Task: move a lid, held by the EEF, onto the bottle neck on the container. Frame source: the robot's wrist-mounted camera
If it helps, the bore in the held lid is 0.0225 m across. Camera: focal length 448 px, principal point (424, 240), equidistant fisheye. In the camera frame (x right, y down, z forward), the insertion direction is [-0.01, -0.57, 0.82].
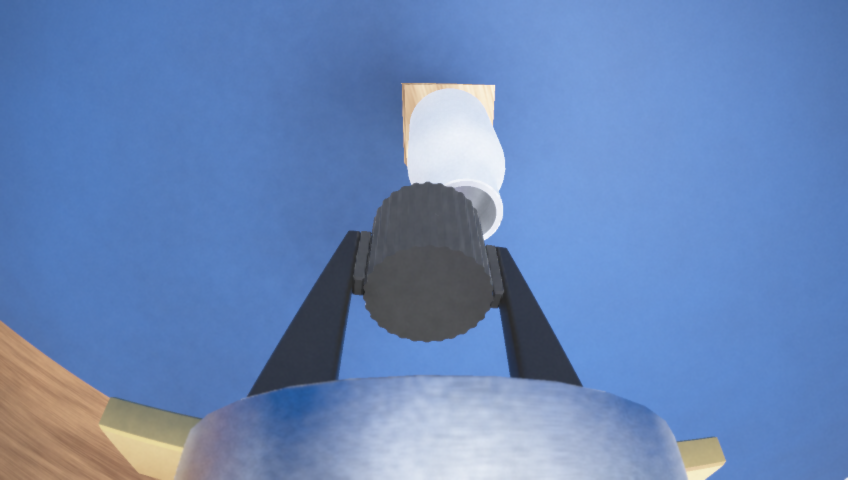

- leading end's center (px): (426, 229)
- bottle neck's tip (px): (464, 214)
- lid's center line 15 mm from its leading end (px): (427, 265)
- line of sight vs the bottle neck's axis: 32°
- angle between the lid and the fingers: 3°
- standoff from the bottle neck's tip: 3.6 mm
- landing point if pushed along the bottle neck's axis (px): (426, 221)
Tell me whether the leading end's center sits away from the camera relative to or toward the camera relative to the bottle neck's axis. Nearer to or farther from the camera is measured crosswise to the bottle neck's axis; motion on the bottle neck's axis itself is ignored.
away
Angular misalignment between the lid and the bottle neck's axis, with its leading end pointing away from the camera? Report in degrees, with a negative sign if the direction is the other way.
0
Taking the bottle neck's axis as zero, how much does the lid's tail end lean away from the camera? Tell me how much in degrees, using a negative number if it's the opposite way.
0
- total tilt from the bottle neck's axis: 0°
